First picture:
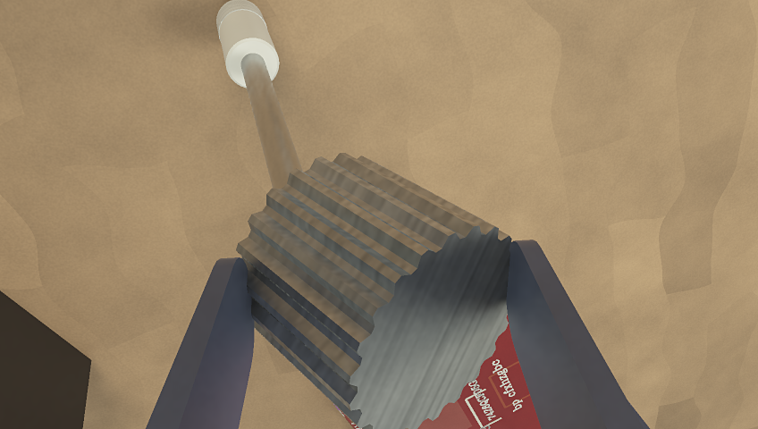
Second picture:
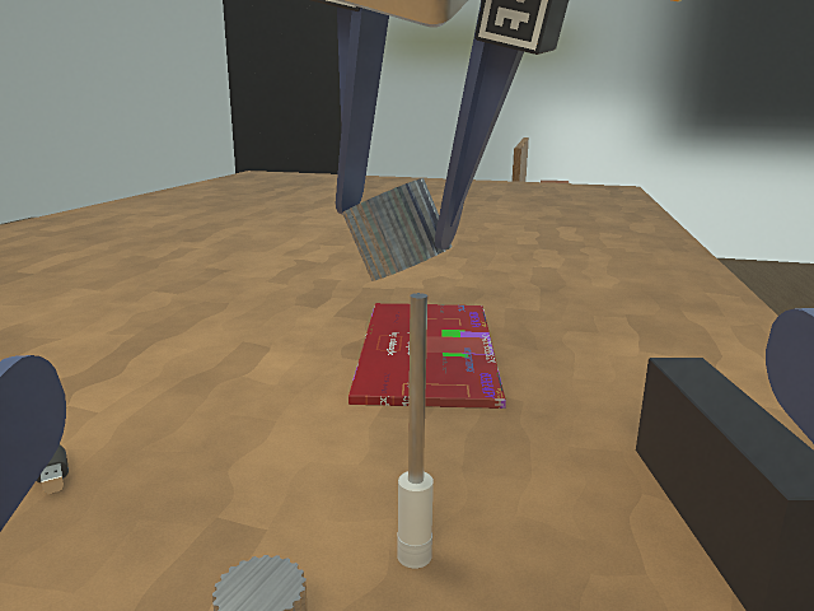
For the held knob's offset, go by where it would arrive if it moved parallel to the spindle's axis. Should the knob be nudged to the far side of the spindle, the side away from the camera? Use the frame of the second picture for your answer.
Yes
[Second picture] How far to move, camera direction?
2.8 mm away from the camera.
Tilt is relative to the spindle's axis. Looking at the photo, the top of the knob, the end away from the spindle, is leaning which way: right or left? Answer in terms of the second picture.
left
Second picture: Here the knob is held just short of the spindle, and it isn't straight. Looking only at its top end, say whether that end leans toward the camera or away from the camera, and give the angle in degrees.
Away from the camera, 11°
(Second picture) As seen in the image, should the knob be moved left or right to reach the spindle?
Right
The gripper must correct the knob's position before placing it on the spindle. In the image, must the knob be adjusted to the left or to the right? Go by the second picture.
To the right
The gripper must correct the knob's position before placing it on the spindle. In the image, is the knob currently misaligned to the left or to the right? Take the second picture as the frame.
To the left
